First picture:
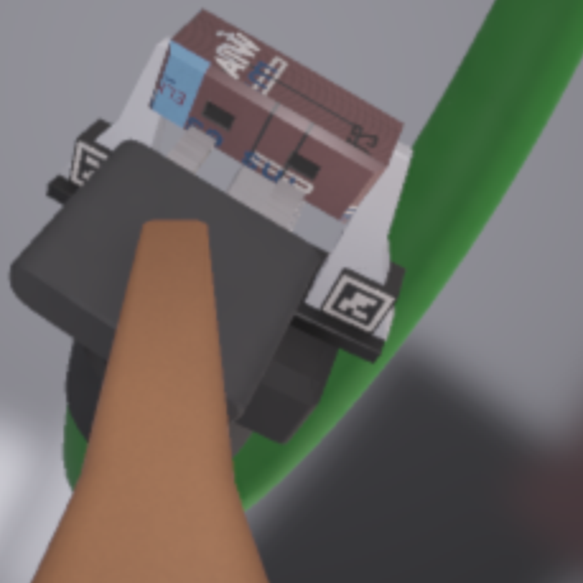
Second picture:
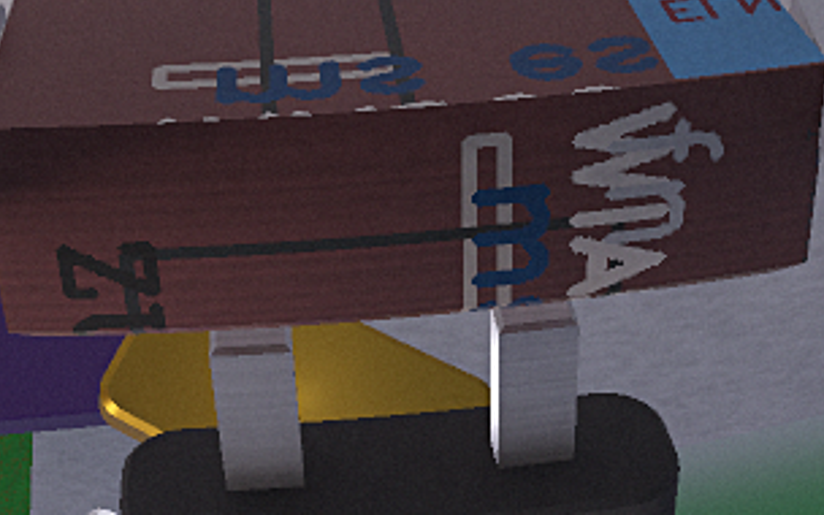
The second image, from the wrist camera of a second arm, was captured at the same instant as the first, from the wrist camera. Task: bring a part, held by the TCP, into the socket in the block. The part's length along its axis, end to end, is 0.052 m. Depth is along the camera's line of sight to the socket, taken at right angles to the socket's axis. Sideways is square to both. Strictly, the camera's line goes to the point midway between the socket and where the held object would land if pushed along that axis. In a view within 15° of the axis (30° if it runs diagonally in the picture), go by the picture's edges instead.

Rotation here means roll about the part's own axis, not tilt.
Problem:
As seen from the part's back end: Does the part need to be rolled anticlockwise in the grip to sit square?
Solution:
Yes
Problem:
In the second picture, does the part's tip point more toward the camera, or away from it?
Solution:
Toward
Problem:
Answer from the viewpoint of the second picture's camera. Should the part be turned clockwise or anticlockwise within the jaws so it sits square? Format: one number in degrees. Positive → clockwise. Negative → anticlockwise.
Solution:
+18
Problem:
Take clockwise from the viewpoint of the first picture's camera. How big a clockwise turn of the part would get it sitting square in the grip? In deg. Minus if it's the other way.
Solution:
-18
